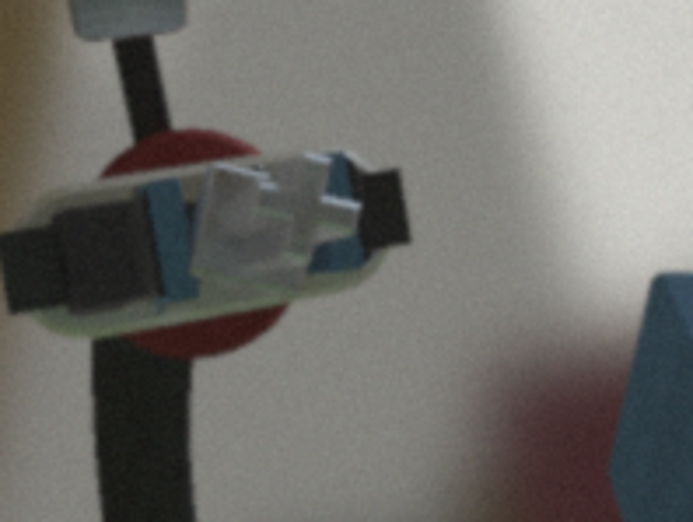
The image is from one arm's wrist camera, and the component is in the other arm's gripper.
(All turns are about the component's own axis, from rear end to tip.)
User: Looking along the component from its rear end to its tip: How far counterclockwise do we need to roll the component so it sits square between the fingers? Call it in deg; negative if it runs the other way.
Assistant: -22
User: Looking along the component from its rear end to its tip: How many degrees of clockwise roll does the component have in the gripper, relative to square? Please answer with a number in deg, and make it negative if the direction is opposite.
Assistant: -22
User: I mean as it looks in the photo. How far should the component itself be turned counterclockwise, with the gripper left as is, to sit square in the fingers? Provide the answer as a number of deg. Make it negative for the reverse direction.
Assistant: 22
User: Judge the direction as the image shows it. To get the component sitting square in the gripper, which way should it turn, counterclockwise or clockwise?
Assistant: Counterclockwise
